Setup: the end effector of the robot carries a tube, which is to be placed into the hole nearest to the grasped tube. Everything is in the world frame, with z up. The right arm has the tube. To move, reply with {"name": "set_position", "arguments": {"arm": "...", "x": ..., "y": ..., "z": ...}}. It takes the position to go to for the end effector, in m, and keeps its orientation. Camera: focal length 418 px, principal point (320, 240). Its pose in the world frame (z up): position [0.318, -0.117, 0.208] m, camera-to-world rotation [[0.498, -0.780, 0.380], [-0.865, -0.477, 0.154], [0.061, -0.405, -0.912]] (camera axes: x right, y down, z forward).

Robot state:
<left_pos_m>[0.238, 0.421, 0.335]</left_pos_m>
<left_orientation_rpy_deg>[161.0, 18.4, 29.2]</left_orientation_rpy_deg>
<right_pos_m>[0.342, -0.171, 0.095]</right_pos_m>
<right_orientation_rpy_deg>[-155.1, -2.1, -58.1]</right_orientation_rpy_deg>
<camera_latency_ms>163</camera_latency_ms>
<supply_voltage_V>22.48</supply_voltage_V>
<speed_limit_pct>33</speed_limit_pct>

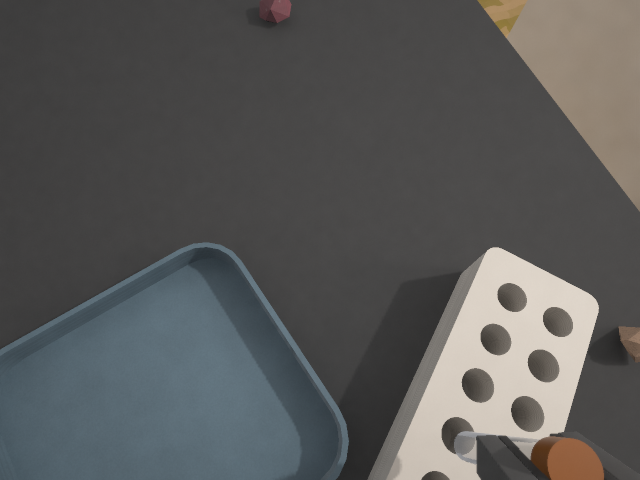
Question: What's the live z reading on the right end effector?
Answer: 0.095 m
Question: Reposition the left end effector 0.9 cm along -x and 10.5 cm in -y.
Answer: {"name": "set_position", "arguments": {"arm": "left", "x": 0.229, "y": 0.316, "z": 0.335}}
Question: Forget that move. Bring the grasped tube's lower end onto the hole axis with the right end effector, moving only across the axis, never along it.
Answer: {"name": "set_position", "arguments": {"arm": "right", "x": 0.347, "y": -0.174, "z": 0.095}}
